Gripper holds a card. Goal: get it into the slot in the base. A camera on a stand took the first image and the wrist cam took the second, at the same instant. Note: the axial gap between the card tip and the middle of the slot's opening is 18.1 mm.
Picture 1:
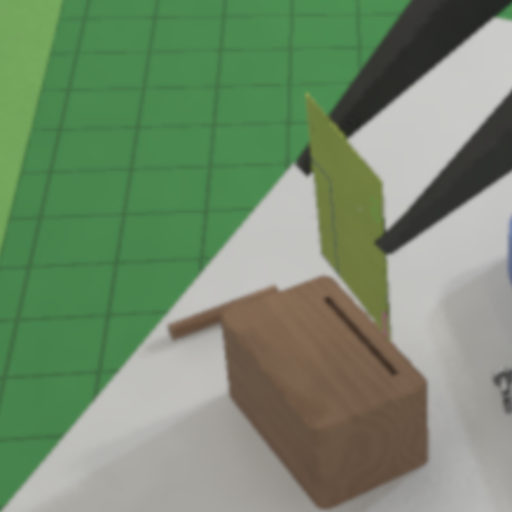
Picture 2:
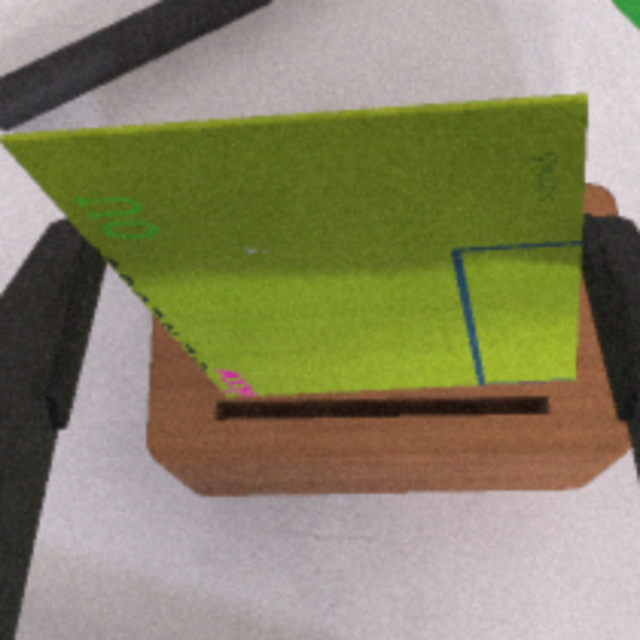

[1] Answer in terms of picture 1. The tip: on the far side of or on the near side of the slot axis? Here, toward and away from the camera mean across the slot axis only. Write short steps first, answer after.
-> Tip at [355, 296], slot at [360, 335]
Gap along the axis ≈ 18.1 mm
Pushed straight in, it lands at [357, 331]
Its miss has a component of 3.6 px to the far side
Scale that way ≈ 1.64 px/mm
Offset = 3.6 / 1.64 = 2.2 mm
Answer: Far side

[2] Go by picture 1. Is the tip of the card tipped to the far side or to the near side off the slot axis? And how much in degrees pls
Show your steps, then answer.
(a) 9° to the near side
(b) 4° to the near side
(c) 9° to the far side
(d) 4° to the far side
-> If it were straight, the card would be seen about 51° from end-on
It's seen about 42° from end-on
Its top leans 51 - 42 = 9° to the near side, so its tip points to the far side
Answer: c

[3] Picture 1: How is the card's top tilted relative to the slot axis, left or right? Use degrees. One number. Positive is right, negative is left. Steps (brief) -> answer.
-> Tip at [355, 296]
50 mm back along its center line: [348, 207]
If it were straight, that would be at [350, 193]
The difference has a component of 2.3 px left
At about 2.75 px/mm, that's 2.3 / 2.75 = 0.8 mm
Its top leans asin(0.8 / 50) = 1° that way, so its tip points right
Answer: -1
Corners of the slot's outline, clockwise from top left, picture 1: [322, 298], [329, 295], [399, 373], [392, 376]
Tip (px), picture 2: [399, 386]
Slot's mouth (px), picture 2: [383, 407]
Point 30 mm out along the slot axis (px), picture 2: [383, 369]
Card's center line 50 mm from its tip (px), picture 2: [348, 265]
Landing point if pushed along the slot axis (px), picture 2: [397, 408]

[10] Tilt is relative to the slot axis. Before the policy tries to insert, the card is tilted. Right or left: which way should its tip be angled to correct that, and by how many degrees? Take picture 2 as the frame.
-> Left, 8 degrees
